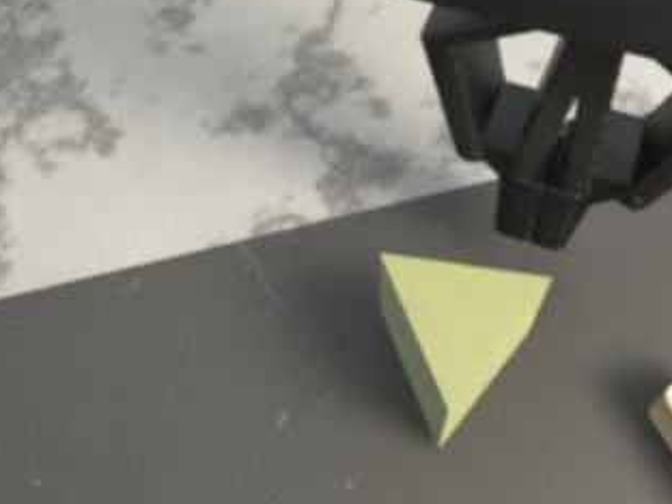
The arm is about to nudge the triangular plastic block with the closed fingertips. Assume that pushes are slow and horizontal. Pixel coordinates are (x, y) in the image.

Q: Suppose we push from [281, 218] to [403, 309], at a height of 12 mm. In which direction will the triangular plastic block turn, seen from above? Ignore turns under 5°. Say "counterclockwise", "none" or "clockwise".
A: none
